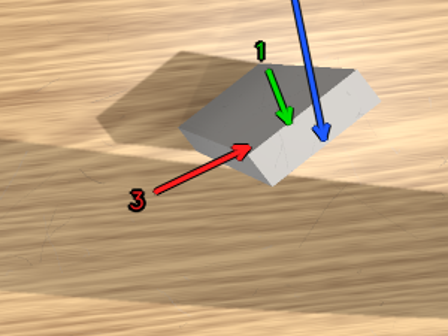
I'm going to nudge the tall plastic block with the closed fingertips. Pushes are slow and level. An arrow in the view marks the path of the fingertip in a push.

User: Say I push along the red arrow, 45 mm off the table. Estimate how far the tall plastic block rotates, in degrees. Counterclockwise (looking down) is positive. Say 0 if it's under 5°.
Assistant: 20
